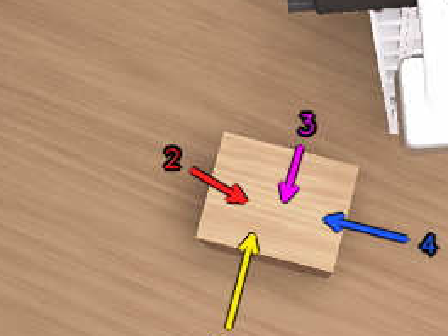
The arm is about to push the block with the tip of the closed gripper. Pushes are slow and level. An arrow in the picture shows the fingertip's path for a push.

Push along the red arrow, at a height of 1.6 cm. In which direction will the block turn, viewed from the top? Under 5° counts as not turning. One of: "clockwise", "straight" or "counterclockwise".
straight
